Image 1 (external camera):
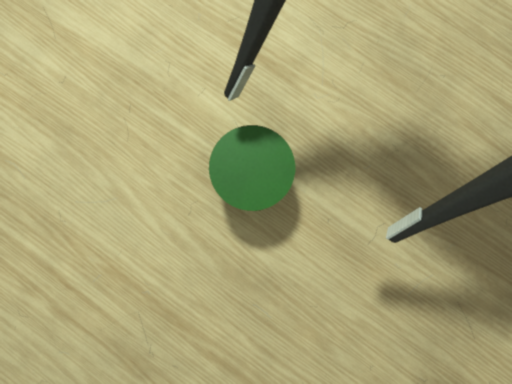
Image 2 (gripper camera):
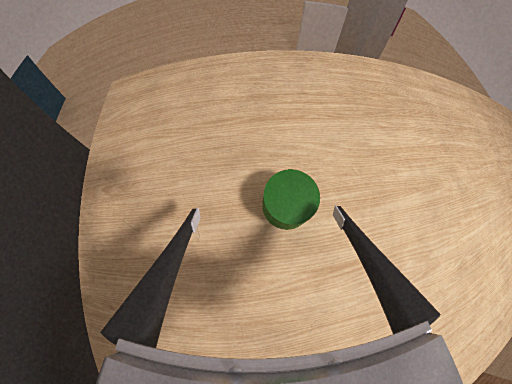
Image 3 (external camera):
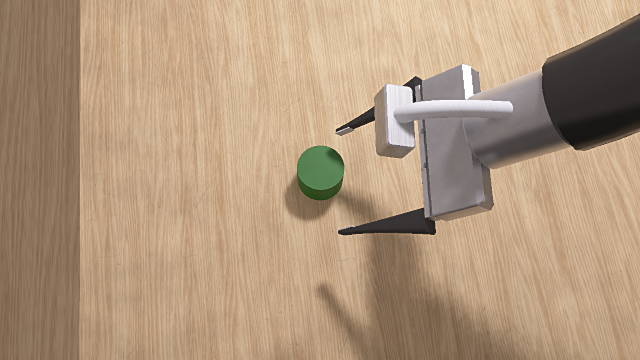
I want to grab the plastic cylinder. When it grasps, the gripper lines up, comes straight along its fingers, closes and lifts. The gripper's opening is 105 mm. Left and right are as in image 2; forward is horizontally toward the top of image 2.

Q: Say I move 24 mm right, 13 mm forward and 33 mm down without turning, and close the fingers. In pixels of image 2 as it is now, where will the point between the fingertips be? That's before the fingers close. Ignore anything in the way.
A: (291, 206)

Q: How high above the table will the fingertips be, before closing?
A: 24 mm

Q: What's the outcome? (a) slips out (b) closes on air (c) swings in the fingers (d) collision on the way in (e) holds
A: e
